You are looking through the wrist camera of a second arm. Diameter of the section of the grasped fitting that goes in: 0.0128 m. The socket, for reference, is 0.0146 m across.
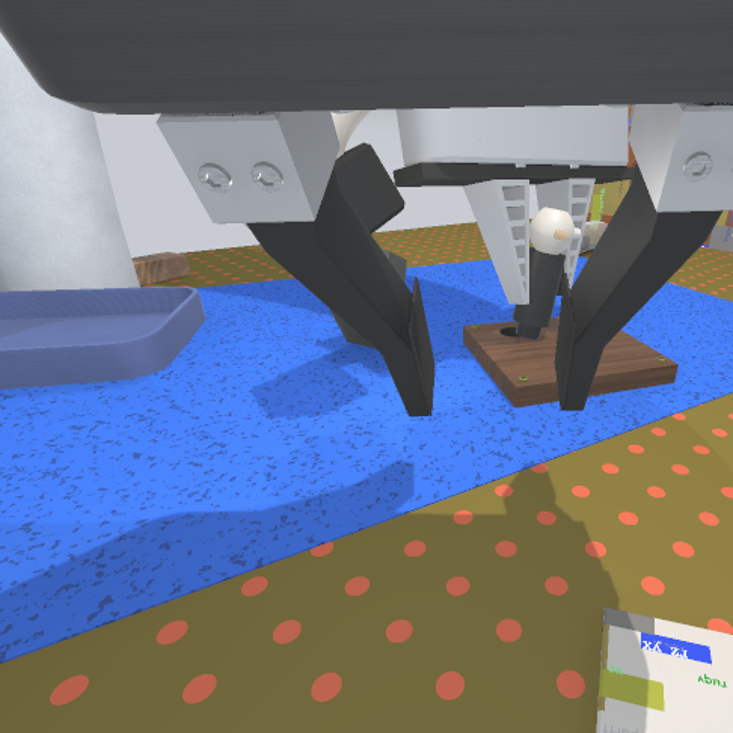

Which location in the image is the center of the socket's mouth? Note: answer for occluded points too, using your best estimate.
(514, 331)

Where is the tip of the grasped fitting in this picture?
(527, 335)

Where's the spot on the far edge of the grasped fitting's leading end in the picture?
(527, 331)

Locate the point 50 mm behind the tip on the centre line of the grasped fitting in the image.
(550, 235)

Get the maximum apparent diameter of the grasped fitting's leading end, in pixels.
23 px

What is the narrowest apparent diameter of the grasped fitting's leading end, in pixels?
6 px

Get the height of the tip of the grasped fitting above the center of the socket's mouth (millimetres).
1.2 mm

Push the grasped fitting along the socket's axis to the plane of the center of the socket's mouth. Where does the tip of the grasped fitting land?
(527, 337)

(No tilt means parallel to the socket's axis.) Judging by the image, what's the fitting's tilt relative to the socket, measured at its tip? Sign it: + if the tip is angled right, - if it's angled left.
-9°

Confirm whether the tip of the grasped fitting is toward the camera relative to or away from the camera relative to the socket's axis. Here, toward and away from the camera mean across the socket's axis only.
toward

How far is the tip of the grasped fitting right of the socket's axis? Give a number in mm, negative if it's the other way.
7.1

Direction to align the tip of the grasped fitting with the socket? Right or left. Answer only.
left
